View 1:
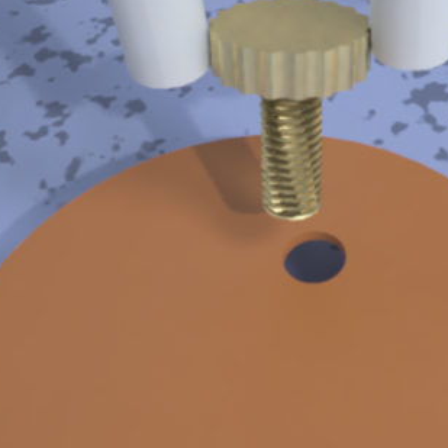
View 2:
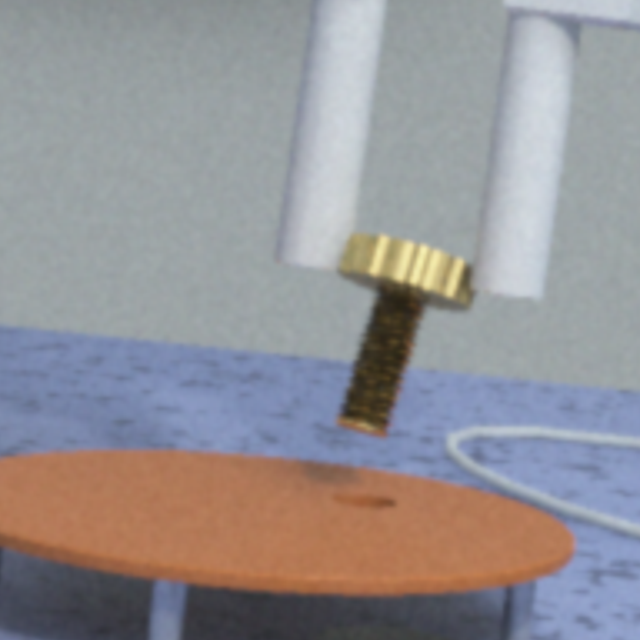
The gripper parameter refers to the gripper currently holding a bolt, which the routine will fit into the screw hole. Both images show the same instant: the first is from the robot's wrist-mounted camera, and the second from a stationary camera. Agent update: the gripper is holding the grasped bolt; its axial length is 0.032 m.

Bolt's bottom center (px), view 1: (291, 206)
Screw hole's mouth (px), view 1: (314, 256)
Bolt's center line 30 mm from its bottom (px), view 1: (290, 35)
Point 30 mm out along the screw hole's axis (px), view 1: (301, 138)
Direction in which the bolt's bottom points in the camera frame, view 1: [-0.02, 0.84, 0.54]
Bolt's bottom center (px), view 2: (360, 430)
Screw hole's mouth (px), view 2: (364, 500)
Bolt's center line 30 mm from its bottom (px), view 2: (411, 265)
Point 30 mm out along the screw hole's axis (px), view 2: (384, 328)
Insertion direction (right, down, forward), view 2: [-0.12, 0.99, 0.00]
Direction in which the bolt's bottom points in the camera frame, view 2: [-0.24, 0.93, -0.29]
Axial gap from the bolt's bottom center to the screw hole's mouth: 11.5 mm
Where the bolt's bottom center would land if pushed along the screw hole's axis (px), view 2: (353, 496)
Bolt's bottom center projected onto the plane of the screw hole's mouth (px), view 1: (297, 246)
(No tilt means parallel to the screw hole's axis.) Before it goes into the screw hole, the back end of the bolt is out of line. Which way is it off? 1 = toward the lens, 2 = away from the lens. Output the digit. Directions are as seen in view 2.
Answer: 2
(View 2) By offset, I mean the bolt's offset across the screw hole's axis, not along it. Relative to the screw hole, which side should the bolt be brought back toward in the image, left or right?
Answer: Right
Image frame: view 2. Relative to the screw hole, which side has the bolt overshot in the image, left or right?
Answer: Left
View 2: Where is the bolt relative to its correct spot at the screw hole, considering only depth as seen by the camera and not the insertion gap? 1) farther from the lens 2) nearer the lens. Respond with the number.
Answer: 1
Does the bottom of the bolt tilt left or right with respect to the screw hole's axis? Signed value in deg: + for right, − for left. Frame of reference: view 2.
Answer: -10
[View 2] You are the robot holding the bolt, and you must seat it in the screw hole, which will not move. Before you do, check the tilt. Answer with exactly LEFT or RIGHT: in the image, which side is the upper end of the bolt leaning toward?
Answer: RIGHT
